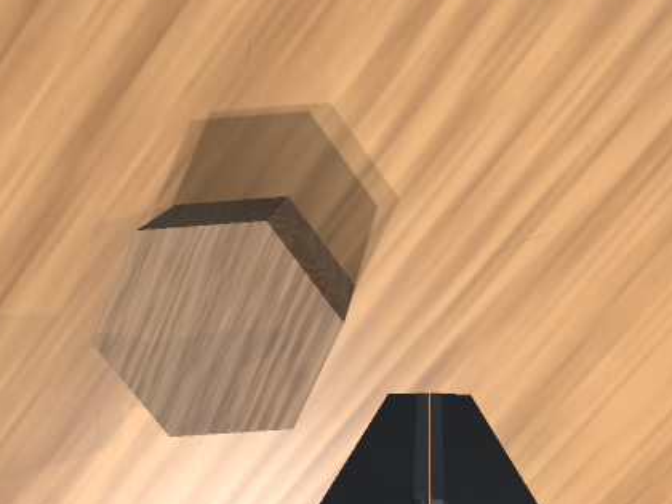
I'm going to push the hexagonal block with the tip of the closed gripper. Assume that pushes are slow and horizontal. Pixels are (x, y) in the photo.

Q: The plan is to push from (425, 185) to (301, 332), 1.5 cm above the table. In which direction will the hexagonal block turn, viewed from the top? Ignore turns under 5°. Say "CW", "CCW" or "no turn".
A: CW
